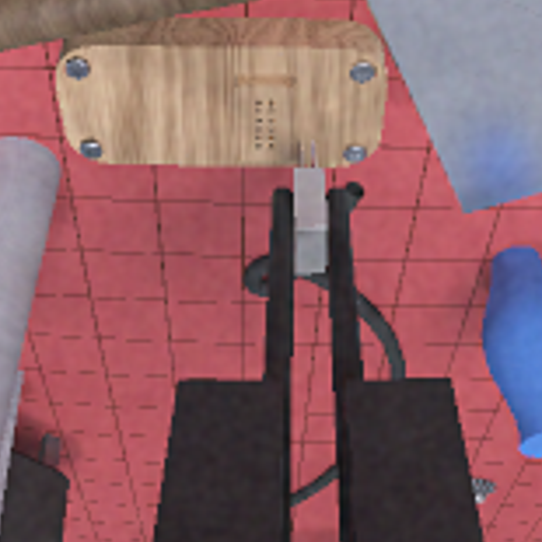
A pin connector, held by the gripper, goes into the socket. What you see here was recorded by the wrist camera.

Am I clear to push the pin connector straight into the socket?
No. Tilt the pin connector's rear end 4 deg nearer to the camera, pivoting on its leading end. Move the pin connector 8.7 mm to the left and 4.0 mm nearer to the camera. Then push it straight in.

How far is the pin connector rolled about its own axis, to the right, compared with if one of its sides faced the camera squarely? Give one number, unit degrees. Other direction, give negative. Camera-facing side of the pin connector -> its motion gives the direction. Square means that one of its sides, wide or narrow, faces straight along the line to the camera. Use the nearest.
2

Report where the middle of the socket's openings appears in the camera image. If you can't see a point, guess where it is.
(264, 125)

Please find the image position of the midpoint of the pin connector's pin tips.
(306, 163)

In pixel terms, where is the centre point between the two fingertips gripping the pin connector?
(309, 212)

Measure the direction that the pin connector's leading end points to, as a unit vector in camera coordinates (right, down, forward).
[-0.03, -0.73, 0.68]

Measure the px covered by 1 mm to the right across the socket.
4.8

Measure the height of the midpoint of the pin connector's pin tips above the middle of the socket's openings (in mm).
7.1 mm

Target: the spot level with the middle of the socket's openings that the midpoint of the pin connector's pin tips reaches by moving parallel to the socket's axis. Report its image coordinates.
(306, 138)

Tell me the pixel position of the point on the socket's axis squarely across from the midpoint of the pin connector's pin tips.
(264, 150)

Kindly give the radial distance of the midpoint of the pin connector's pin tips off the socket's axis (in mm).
9.6 mm

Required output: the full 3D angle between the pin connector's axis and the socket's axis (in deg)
4 deg
